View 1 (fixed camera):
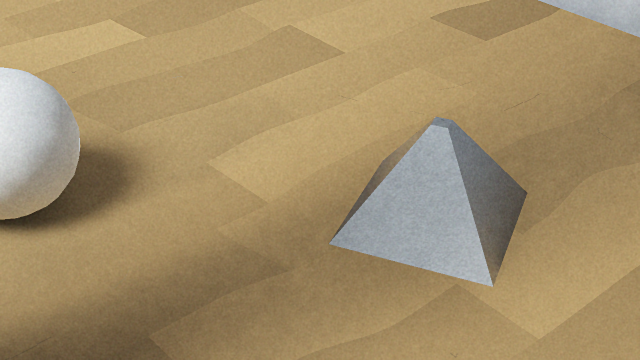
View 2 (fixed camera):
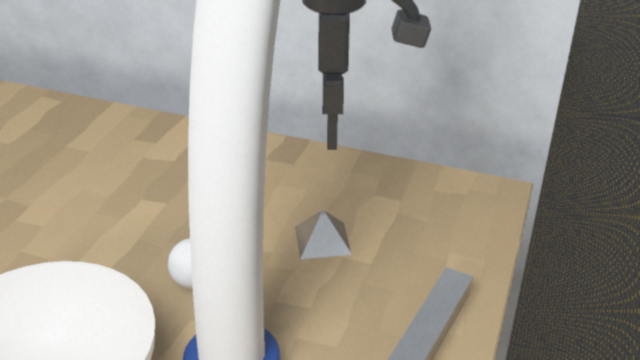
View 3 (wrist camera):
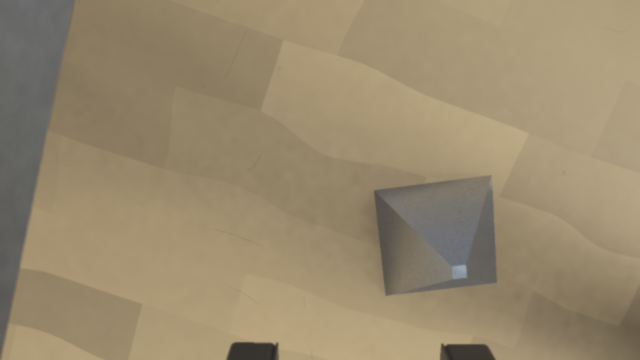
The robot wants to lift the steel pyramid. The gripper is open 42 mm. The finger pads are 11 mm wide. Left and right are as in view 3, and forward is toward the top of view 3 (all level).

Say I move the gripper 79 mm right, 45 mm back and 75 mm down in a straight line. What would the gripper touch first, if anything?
Nothing
